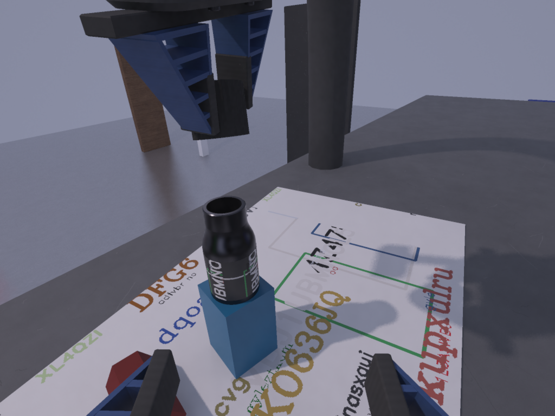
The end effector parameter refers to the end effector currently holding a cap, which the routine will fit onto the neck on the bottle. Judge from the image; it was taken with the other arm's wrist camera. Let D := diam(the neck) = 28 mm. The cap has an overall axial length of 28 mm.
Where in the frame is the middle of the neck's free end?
(224, 204)
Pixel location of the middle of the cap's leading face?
(221, 136)
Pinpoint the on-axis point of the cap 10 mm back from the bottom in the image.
(218, 119)
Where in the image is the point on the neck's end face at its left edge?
(203, 207)
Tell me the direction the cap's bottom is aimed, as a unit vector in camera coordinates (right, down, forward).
[0.10, 0.96, 0.28]
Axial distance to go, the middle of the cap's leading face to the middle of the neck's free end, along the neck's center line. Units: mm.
44.6 mm
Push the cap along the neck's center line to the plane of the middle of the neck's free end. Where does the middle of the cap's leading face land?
(230, 205)
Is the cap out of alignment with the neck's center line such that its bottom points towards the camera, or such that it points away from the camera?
Towards
